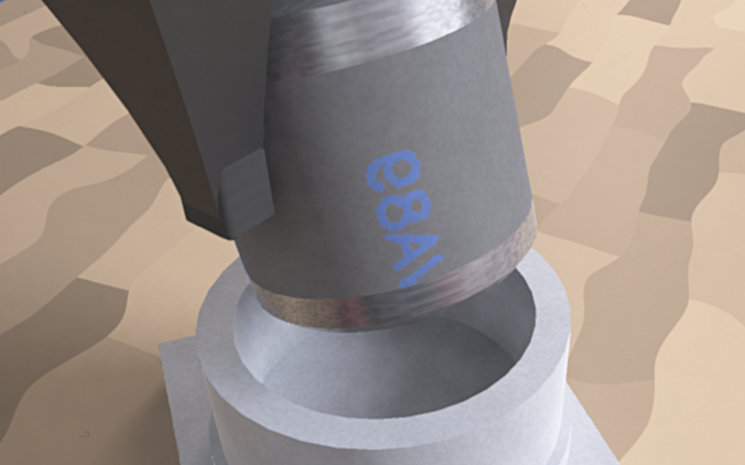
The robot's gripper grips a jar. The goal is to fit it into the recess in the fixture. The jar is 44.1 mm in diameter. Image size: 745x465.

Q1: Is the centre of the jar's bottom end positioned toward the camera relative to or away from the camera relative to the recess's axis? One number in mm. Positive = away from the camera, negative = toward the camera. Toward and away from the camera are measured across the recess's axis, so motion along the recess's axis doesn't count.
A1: -1

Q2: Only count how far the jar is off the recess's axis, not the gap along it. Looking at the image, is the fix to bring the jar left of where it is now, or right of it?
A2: The fix is to bring it left.

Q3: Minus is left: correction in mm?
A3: -2 mm

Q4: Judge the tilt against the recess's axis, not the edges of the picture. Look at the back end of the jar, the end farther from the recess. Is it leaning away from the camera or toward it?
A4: Away

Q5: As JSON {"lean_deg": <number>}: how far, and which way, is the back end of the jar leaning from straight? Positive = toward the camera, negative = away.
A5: {"lean_deg": -11}

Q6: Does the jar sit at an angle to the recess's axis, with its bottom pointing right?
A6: Yes

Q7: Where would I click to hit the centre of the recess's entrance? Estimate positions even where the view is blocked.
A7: x=387, y=309

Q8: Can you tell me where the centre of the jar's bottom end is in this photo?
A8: x=399, y=261

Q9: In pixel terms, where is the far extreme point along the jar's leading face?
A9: x=399, y=210

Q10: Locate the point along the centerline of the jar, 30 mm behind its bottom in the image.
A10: x=345, y=71

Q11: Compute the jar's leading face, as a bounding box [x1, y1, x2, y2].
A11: [272, 205, 526, 332]

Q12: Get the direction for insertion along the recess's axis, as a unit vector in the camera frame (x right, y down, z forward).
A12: [-0.03, 0.75, 0.66]

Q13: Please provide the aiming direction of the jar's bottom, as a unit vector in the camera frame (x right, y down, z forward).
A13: [0.18, 0.84, 0.52]

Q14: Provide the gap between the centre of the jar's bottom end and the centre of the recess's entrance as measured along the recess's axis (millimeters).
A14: 10 mm

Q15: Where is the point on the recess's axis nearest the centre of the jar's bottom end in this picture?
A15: x=383, y=259
